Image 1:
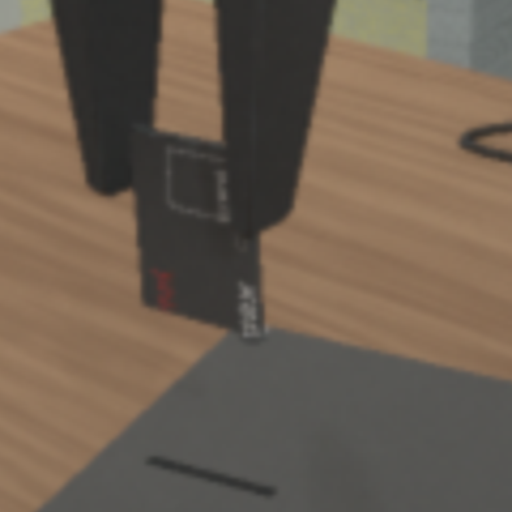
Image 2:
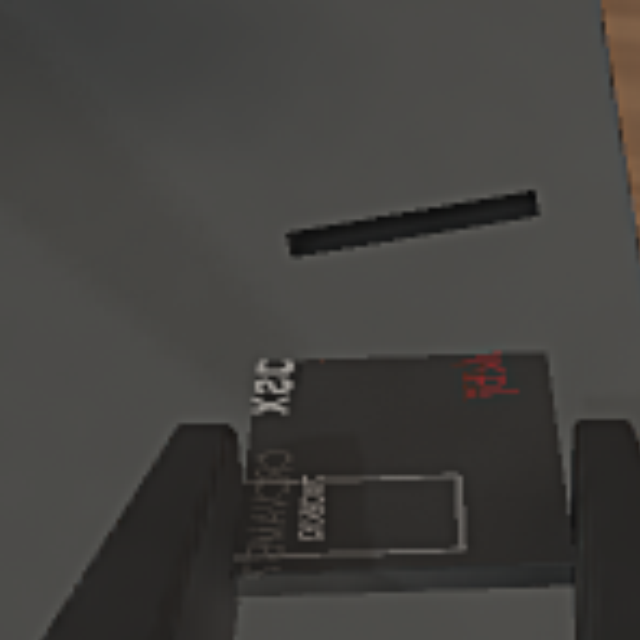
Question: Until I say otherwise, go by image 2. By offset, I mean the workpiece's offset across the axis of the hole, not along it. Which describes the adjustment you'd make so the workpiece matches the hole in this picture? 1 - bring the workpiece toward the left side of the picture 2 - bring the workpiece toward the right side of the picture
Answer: 1

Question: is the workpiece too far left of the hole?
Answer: no

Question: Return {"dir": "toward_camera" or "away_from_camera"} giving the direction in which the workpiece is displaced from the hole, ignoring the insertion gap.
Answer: {"dir": "toward_camera"}

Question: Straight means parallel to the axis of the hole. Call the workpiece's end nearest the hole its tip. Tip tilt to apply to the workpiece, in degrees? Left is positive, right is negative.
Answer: -3°

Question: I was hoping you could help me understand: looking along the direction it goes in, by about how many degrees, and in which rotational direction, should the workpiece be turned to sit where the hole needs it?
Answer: 10° counterclockwise

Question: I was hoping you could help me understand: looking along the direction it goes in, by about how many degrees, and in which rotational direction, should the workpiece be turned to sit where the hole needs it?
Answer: 10° counterclockwise

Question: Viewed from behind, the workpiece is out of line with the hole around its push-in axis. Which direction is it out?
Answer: Clockwise
